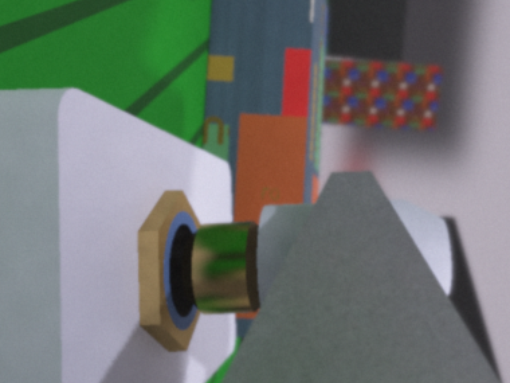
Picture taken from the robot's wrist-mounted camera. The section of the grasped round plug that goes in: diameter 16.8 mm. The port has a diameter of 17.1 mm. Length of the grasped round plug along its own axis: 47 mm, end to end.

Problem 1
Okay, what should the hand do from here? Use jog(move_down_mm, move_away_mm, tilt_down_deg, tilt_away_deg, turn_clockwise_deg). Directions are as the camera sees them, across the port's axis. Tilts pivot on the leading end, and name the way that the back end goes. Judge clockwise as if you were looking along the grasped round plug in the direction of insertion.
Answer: jog(0.0, 0.0, 0, 0, 0)
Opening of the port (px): [184, 269]
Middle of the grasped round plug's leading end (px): [192, 269]
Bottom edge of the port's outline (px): [184, 317]
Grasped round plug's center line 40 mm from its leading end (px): [407, 258]
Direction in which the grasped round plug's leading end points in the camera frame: [-1.00, 0.04, -0.05]
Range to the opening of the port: 10.2 cm
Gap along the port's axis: 1 mm
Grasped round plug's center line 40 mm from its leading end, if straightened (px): [407, 258]
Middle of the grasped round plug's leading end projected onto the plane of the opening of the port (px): [184, 269]
